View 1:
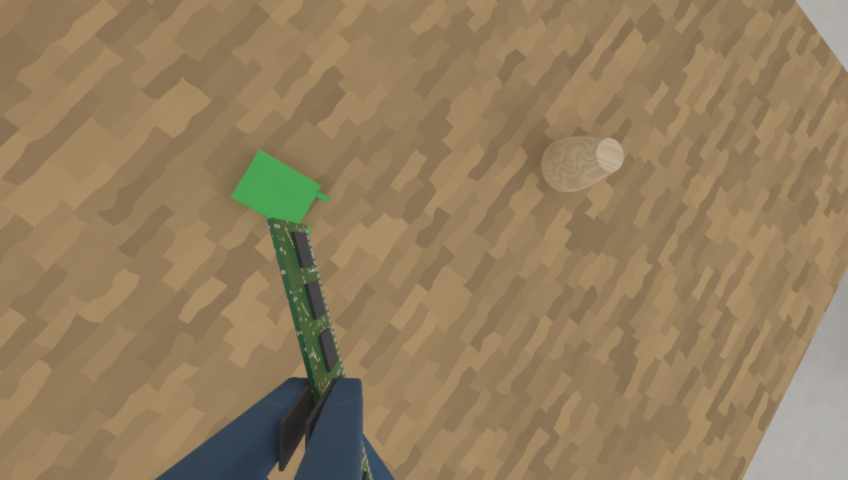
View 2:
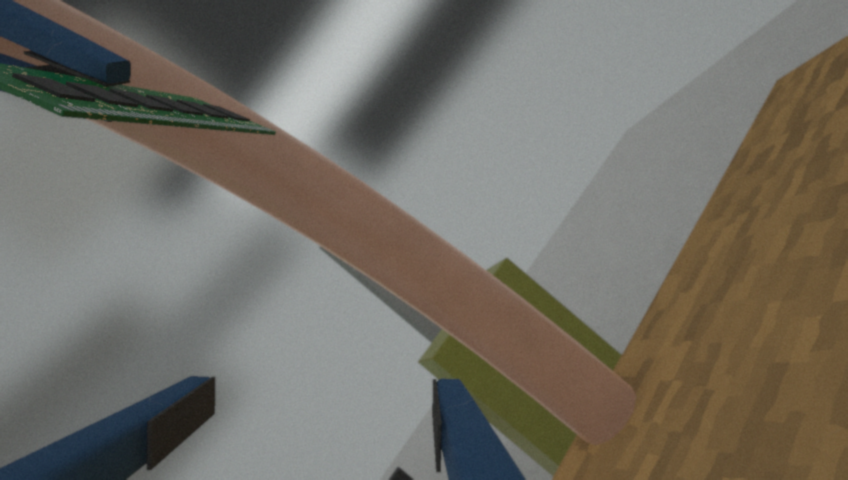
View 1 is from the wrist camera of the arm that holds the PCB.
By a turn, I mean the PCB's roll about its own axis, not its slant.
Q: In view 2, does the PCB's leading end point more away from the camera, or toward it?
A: Toward

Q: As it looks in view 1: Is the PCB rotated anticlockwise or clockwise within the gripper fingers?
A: Anticlockwise
